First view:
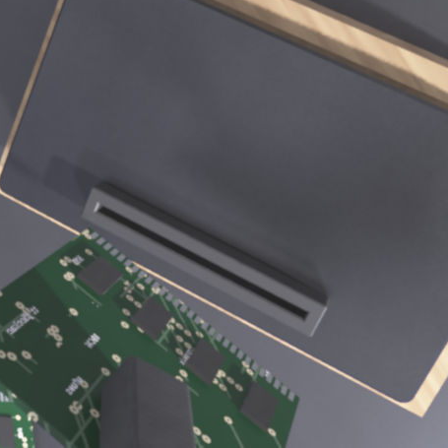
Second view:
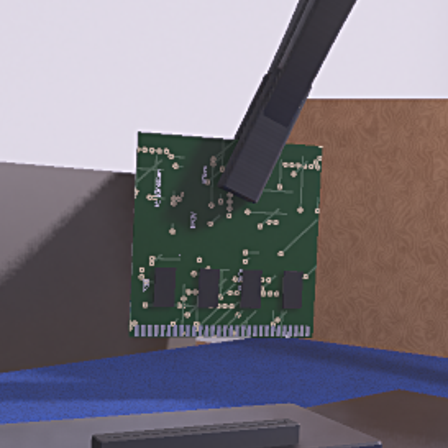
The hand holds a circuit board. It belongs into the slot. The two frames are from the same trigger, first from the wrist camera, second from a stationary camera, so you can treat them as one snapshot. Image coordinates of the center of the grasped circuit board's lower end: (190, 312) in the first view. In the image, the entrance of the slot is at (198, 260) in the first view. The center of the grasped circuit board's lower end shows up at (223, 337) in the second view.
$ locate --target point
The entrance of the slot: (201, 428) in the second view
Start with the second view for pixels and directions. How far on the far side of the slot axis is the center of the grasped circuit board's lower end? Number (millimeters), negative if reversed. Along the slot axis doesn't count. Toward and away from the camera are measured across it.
2.2
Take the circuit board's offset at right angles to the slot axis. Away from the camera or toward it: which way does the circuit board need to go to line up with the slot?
toward
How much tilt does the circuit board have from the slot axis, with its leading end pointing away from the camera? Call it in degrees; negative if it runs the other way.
0.1
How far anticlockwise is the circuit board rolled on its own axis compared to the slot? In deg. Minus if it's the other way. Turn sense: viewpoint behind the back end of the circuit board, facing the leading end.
-12.2
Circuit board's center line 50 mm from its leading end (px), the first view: (117, 414)
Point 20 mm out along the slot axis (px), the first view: (178, 284)
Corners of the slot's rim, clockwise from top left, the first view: (100, 204), (305, 311), (302, 318), (97, 212)
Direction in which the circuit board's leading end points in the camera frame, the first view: [0.33, -0.21, 0.92]
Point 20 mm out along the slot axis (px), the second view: (203, 368)
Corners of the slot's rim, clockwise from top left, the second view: (107, 435), (282, 421), (285, 422), (109, 437)
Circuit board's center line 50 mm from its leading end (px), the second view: (230, 185)
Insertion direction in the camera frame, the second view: [-0.06, 1.00, 0.04]
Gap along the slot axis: 30.0 mm
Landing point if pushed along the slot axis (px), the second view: (219, 427)
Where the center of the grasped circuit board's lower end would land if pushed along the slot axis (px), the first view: (219, 272)
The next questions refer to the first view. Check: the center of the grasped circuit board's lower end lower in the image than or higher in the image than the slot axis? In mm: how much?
Lower, 2.7 mm
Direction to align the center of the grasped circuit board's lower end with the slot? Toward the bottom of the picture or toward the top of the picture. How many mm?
Up, 2.7 mm
